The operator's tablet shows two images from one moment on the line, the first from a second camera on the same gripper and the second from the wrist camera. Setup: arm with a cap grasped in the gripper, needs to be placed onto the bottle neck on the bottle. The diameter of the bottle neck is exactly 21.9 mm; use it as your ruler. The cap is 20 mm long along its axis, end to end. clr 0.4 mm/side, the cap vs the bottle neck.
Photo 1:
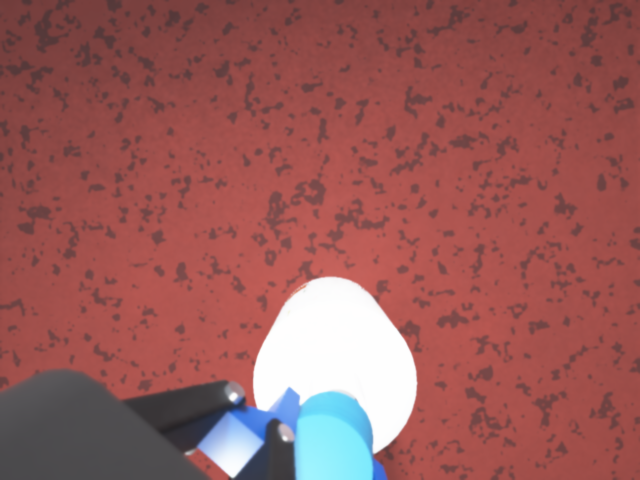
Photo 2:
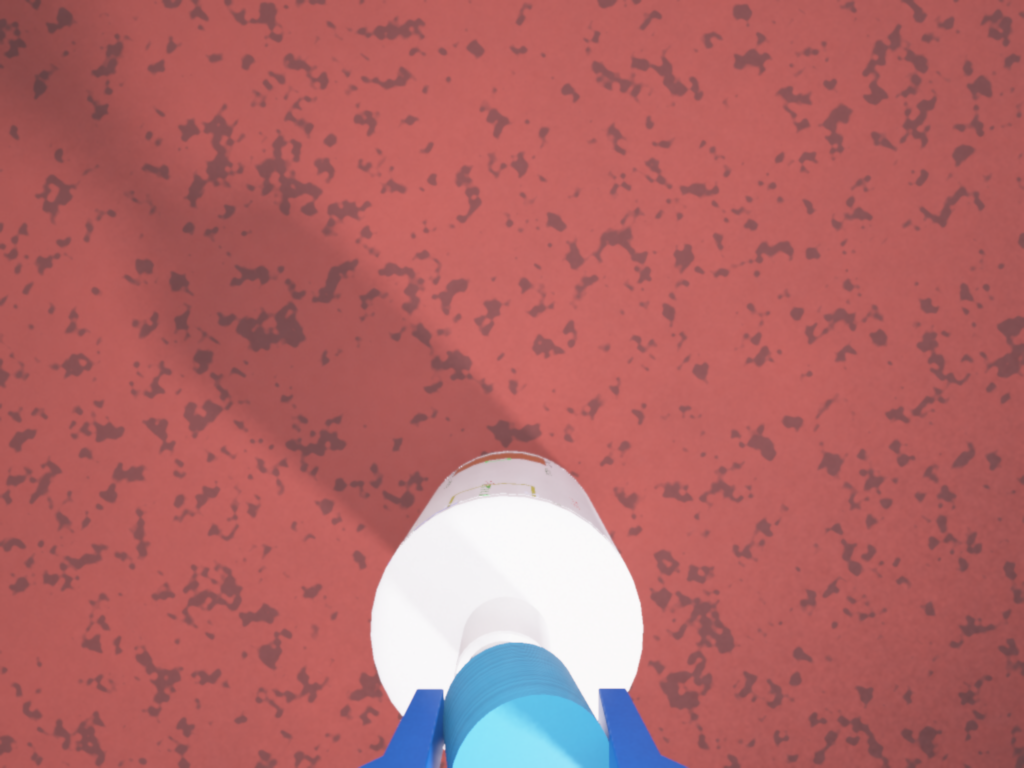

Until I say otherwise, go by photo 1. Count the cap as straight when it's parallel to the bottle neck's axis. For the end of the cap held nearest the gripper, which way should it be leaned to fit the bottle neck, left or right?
right
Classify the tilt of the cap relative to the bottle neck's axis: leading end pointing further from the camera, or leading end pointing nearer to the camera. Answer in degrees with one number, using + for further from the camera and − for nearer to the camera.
7
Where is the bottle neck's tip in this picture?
(337, 412)
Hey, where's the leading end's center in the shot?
(332, 433)
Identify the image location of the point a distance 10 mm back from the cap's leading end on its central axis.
(327, 448)
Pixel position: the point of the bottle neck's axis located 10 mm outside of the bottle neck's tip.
(338, 428)
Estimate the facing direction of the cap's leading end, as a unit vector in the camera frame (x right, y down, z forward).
[0.17, 0.09, 0.98]
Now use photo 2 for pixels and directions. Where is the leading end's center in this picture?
(511, 710)
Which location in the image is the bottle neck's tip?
(504, 681)
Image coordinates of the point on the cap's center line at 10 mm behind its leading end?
(521, 741)
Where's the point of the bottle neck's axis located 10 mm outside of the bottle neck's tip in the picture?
(503, 709)
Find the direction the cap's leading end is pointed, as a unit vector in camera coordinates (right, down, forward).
[-0.18, -0.01, 0.98]
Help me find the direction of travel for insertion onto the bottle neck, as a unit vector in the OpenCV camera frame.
[0.01, -0.03, 1.00]
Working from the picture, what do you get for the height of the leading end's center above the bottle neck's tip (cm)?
1.27
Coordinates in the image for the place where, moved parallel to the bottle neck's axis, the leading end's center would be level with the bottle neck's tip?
(511, 675)
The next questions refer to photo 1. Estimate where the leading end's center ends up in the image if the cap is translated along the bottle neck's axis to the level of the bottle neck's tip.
(331, 412)
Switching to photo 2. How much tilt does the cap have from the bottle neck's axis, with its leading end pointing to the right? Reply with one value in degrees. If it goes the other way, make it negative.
-11
